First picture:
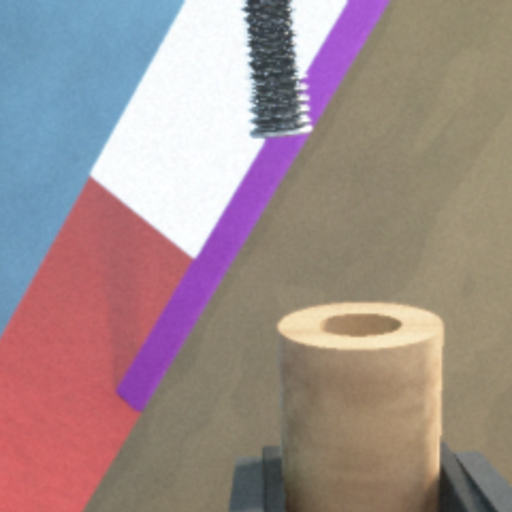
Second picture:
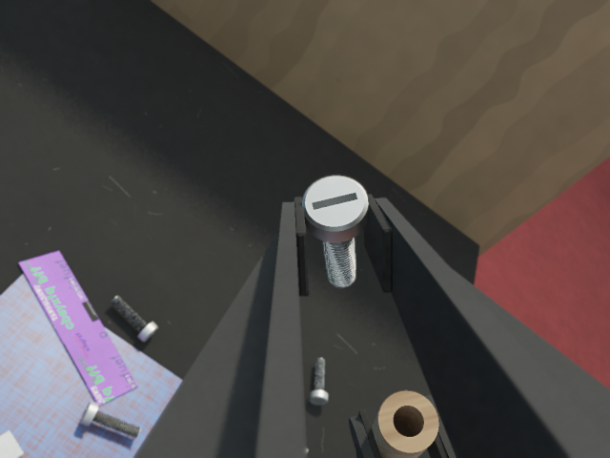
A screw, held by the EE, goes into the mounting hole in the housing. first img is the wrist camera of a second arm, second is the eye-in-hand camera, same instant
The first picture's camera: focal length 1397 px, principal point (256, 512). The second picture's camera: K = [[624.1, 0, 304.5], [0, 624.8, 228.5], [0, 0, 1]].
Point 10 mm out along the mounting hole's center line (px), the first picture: (359, 223)
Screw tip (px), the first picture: (280, 134)
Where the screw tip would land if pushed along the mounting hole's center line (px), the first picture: (282, 235)
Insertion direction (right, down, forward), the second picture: [0.01, 0.47, 0.88]
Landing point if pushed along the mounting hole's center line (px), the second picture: (340, 292)
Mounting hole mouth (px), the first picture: (360, 324)
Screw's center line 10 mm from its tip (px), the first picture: (272, 48)
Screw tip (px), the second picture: (341, 275)
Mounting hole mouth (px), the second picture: (408, 421)
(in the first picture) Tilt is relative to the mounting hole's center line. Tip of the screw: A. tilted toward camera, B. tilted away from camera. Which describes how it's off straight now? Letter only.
A
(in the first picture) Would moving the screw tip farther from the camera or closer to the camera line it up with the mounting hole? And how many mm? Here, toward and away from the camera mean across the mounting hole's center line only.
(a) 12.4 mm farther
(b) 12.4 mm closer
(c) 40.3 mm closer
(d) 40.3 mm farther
c
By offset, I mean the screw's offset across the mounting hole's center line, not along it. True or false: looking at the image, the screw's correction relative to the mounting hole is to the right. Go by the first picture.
True
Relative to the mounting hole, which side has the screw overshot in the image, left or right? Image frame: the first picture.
Left
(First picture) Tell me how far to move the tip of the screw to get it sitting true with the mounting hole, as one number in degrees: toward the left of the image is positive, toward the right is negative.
4°
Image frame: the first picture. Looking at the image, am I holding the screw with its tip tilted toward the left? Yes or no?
No
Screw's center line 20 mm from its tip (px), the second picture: (338, 239)
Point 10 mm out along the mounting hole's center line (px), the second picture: (414, 413)
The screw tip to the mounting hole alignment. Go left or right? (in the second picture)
Right
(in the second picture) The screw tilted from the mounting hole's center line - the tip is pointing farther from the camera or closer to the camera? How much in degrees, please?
1° closer
